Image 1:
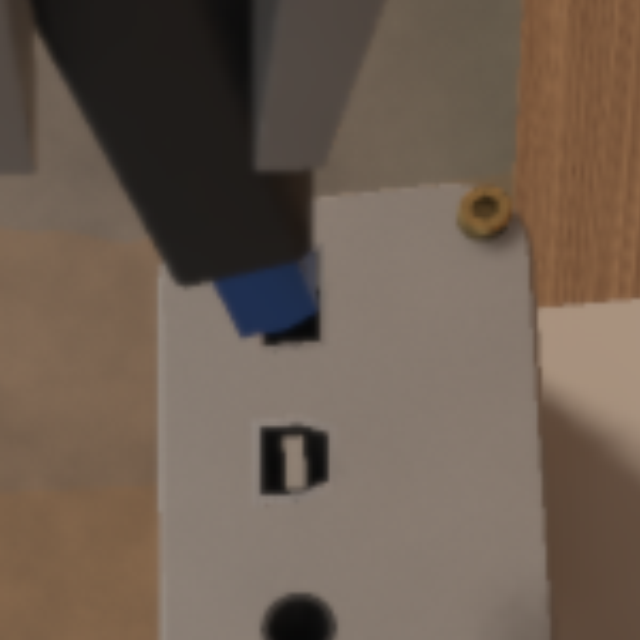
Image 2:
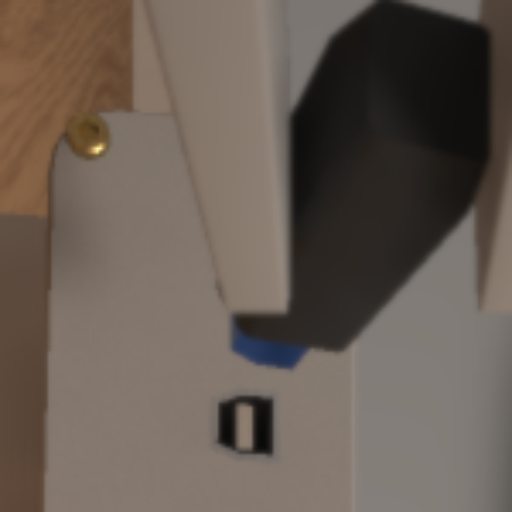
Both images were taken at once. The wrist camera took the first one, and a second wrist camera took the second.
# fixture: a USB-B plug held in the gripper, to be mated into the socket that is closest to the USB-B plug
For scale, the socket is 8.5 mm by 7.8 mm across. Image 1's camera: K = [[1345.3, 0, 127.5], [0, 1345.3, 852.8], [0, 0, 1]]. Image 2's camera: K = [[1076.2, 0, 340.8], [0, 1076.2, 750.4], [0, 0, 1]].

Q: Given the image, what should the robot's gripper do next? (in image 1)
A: Swing the USB-B plug's tail end 11.4 deg right and 3.8 deg closer to the camera, pivoting on its tip. Shift the USB-B plug 1.5 mm closer to the camera. Then slide it straight in.
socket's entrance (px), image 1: x=294, y=459
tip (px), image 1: x=278, y=294
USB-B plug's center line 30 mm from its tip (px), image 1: x=173, y=53
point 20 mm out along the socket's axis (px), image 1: x=285, y=369
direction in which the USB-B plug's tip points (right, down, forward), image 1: [0.36, 0.21, 0.91]
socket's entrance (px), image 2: x=245, y=424
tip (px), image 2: x=261, y=331
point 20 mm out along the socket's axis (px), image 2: x=254, y=362
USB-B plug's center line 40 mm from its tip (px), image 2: x=400, y=128
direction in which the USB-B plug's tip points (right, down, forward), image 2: [-0.34, 0.03, 0.94]
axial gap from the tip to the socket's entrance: 31.0 mm
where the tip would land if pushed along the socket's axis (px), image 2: x=245, y=434
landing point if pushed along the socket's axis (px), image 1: x=293, y=447
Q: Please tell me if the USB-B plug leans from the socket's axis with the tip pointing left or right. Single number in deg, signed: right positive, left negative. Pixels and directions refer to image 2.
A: -11.9
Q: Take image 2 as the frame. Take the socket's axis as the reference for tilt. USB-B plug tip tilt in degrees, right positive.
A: -11.9
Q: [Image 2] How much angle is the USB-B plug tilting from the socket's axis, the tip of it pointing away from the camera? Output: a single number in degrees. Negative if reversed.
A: 1.5
